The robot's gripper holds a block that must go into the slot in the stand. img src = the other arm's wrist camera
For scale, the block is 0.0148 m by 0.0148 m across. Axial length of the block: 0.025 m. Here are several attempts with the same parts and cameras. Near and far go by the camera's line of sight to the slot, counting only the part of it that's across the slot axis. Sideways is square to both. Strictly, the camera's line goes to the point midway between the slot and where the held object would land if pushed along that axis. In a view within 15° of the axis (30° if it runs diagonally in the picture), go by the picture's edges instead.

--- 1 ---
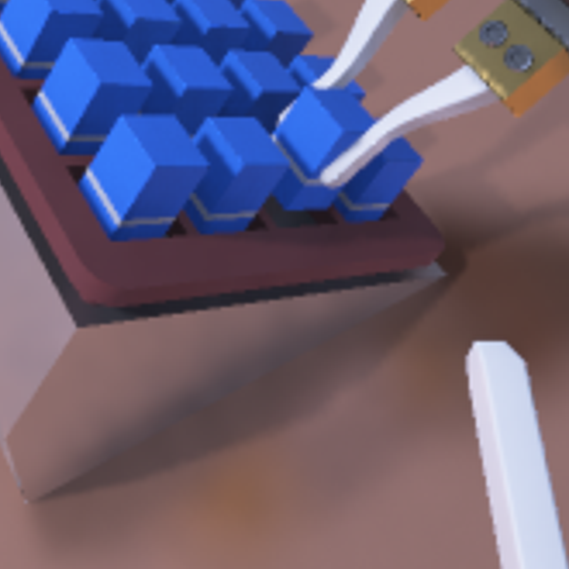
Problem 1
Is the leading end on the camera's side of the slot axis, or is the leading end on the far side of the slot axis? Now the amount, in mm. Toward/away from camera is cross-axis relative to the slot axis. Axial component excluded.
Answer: 0 mm
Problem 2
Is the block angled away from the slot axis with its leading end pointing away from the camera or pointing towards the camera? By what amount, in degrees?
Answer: 0.0°
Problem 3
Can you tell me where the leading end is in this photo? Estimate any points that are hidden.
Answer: [289, 186]
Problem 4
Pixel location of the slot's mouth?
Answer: [284, 192]
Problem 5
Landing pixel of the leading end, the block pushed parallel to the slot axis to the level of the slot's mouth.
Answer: [284, 192]

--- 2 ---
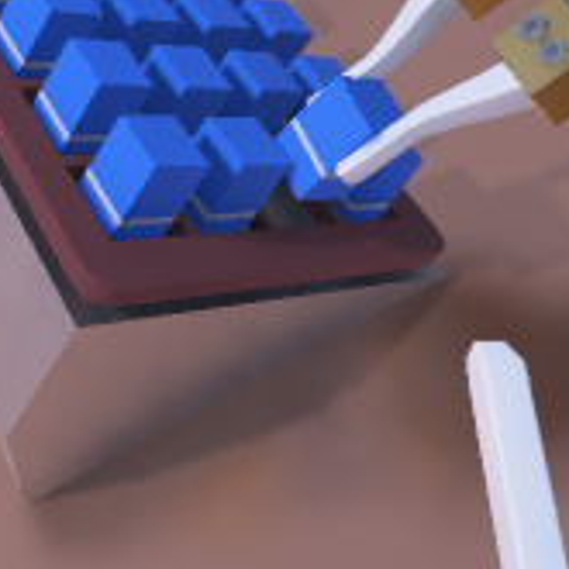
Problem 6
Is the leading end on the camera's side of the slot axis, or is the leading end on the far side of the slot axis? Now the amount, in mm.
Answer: camera's side, 10 mm
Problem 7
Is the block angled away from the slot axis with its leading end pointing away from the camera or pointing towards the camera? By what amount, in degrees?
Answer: away, 5.1°
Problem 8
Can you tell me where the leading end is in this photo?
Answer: [305, 172]
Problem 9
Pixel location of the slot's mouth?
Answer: [284, 192]
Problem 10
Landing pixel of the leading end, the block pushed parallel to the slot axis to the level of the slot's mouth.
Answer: [276, 212]

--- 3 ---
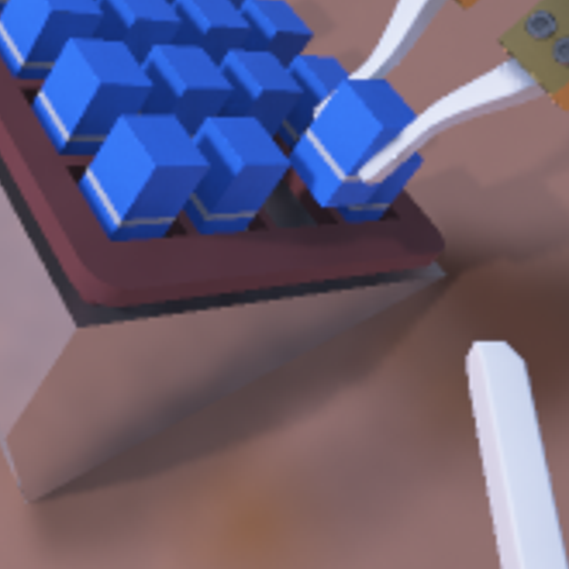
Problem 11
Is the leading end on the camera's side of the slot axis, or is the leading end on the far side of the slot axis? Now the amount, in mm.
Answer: camera's side, 4 mm
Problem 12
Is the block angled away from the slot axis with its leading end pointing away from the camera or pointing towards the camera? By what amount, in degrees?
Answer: away, 2.4°
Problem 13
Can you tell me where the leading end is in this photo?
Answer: [325, 181]
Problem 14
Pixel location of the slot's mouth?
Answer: [284, 192]
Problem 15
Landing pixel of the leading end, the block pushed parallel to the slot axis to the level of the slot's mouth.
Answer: [301, 215]

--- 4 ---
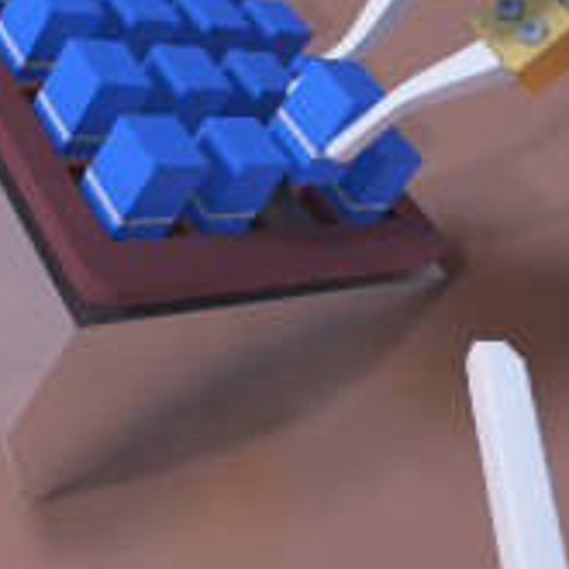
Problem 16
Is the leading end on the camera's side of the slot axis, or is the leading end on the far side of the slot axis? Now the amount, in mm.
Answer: camera's side, 3 mm
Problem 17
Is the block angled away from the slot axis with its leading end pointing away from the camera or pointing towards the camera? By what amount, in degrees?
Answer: towards, 0.2°
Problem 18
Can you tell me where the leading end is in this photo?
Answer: [297, 161]
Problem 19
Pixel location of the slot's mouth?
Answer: [284, 192]
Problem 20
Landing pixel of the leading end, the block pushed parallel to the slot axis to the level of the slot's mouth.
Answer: [275, 192]

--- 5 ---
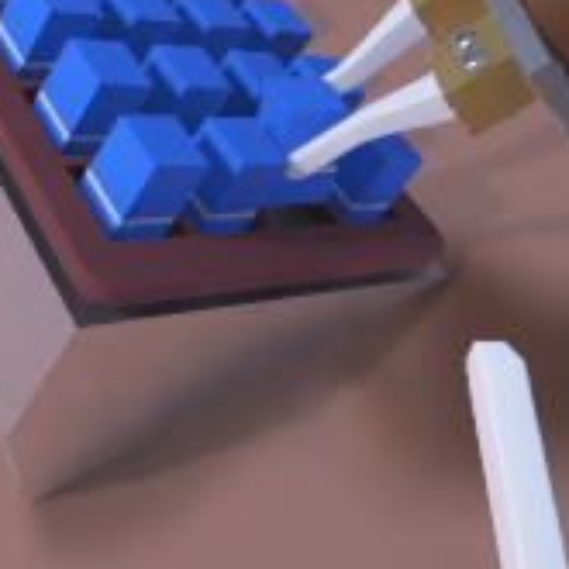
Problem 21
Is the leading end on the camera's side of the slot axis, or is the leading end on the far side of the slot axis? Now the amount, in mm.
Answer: camera's side, 3 mm
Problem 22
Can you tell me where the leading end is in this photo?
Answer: [286, 185]
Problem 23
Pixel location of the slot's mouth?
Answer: [284, 192]
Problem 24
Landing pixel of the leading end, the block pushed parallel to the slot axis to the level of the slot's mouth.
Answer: [279, 195]

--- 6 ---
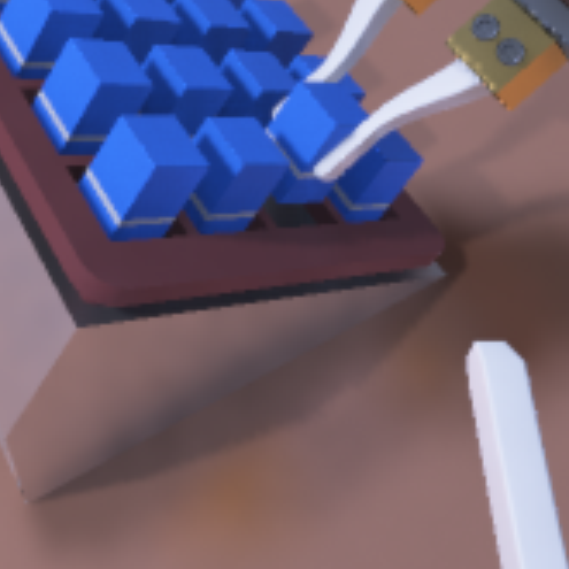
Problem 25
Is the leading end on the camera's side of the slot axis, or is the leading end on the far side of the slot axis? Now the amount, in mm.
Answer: far side, 1 mm
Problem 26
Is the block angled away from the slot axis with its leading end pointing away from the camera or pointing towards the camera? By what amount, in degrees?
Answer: away, 0.1°
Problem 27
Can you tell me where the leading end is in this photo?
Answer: [283, 180]
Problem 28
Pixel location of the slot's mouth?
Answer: [284, 192]
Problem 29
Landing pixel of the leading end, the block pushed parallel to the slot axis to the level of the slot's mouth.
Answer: [279, 186]

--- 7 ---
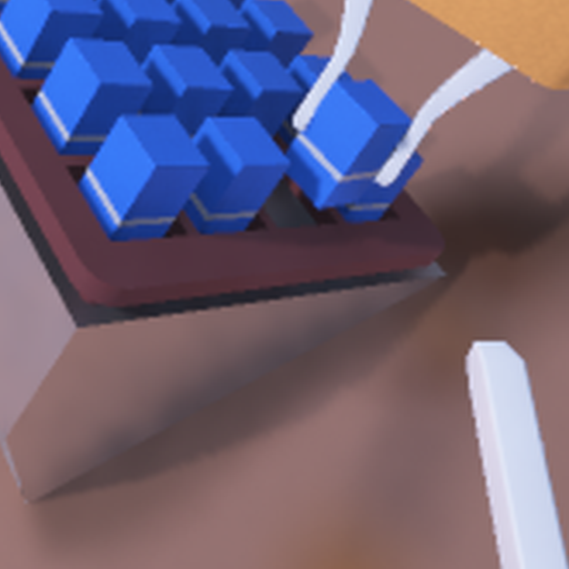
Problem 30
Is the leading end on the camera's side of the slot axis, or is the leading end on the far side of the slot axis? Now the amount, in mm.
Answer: camera's side, 2 mm
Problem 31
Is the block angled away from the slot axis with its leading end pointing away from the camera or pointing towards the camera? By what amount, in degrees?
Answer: towards, 1.0°
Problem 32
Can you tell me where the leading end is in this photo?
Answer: [317, 183]
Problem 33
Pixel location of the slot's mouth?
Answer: [284, 192]
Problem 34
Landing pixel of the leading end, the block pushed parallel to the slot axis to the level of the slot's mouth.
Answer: [299, 208]

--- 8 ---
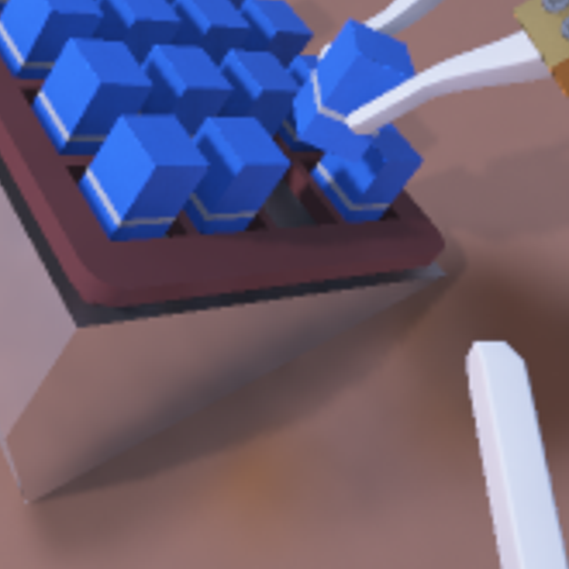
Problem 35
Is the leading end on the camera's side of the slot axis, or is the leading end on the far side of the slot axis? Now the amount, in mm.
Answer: camera's side, 4 mm
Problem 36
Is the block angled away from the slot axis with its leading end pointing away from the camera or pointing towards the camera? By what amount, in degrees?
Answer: away, 1.6°
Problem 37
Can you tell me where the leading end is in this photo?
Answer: [323, 132]
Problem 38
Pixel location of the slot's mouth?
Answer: [284, 192]
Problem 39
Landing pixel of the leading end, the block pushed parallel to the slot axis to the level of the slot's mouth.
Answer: [276, 197]
